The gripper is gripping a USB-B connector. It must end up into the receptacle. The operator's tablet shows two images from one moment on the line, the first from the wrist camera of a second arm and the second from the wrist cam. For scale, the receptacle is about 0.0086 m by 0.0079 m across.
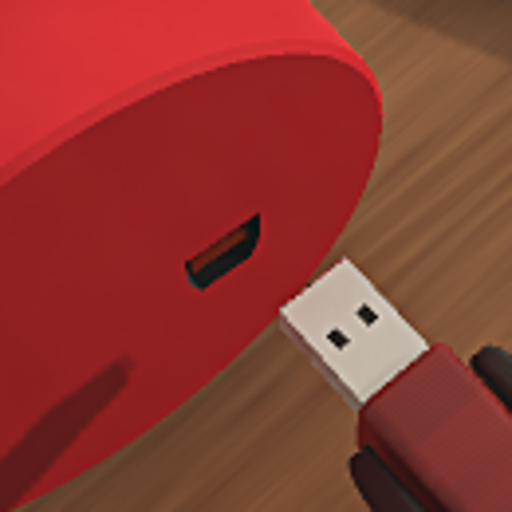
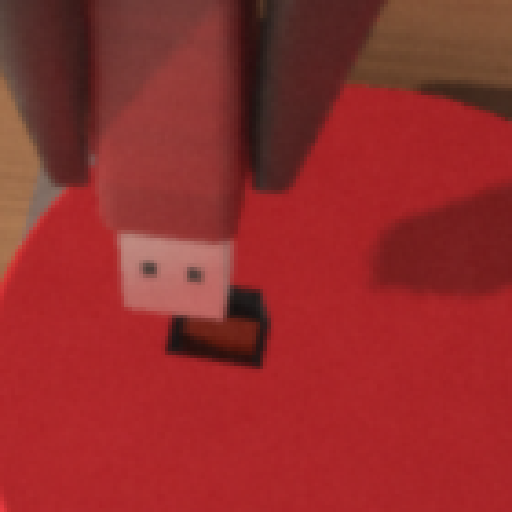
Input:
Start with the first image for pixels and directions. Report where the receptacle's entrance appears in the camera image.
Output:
(224, 255)

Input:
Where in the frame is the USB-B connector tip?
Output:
(310, 296)

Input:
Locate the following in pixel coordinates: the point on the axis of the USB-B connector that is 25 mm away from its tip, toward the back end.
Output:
(495, 499)

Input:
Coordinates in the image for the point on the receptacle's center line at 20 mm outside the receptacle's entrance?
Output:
(353, 412)

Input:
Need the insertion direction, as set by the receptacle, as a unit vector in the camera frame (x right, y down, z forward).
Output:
[-0.61, -0.67, 0.42]

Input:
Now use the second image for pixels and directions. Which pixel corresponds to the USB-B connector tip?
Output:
(181, 278)

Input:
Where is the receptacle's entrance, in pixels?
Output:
(220, 322)

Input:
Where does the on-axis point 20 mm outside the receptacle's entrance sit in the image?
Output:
(233, 182)

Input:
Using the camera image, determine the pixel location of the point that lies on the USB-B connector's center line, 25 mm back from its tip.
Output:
(175, 55)

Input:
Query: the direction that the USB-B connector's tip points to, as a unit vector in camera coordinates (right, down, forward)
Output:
[0.02, 0.44, 0.90]

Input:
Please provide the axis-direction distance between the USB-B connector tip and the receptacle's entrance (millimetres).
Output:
9 mm

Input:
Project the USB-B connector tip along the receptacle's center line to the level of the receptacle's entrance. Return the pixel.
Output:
(178, 338)

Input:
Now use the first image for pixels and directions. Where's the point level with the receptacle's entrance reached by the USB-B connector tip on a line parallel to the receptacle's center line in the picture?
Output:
(251, 225)

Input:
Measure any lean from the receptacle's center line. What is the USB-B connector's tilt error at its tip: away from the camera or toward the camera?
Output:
The tip is off by 3.9° toward the camera.

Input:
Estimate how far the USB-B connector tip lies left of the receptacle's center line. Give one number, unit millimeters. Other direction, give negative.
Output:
-4

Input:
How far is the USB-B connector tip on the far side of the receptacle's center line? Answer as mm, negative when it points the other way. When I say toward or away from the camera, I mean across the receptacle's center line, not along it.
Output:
-1

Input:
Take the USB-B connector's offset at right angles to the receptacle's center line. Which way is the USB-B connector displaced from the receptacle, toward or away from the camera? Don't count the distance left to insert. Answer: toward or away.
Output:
toward

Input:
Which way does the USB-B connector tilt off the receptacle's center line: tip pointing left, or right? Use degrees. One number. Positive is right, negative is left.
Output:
-2.2

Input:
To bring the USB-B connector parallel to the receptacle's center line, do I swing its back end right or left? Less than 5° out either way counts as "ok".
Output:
ok

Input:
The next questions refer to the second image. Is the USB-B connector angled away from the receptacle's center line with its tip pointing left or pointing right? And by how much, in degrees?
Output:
Right, 2.7°

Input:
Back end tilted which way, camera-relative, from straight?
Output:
Away from the camera.
